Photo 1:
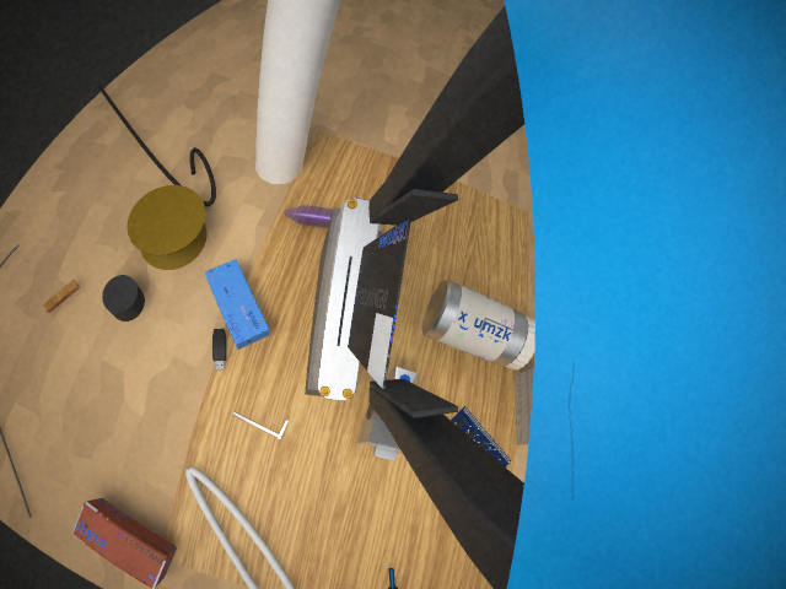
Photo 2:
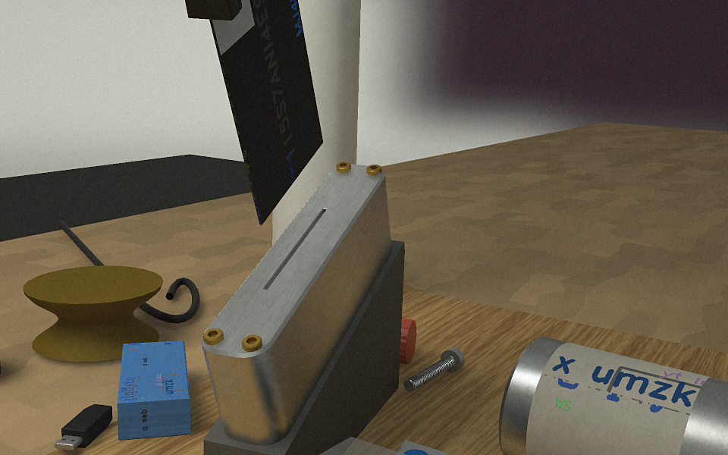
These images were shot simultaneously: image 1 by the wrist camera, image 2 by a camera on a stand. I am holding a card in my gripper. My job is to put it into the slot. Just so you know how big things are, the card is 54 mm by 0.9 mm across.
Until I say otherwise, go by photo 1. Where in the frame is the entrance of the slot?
[344, 300]
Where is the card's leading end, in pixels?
[355, 297]
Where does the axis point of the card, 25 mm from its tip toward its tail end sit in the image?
[363, 298]
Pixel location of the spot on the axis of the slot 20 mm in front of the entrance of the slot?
[349, 299]
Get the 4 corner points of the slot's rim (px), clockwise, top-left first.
[349, 257], [352, 257], [339, 344], [337, 344]
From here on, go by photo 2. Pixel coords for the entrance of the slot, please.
[297, 245]
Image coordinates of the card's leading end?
[293, 181]
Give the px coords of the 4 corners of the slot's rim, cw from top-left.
[322, 209], [325, 209], [268, 287], [264, 287]
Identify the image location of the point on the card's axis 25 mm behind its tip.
[280, 118]
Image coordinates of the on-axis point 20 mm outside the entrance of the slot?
[289, 199]
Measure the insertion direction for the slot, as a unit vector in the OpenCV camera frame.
[0.09, 0.84, 0.53]
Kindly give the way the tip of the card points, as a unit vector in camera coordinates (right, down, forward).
[0.13, 0.81, 0.57]
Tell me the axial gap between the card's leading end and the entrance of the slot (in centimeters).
2.7
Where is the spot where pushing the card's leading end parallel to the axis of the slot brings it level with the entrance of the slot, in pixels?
[303, 244]
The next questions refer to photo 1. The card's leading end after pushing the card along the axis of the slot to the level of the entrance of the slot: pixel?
[348, 299]
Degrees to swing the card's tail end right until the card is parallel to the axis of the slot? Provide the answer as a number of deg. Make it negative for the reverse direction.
1
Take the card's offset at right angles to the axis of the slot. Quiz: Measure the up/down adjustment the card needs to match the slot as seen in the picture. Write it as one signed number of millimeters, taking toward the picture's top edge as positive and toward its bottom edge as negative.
-1 mm
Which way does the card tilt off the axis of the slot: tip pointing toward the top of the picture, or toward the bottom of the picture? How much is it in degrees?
4 deg up
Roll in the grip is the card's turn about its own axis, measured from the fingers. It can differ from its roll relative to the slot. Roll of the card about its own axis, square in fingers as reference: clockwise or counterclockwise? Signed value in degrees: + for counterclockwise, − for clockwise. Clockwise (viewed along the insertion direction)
-9
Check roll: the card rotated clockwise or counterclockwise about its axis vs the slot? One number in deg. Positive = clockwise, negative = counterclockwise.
0
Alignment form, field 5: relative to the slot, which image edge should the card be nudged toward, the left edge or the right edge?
Left edge
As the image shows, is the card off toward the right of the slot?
Yes
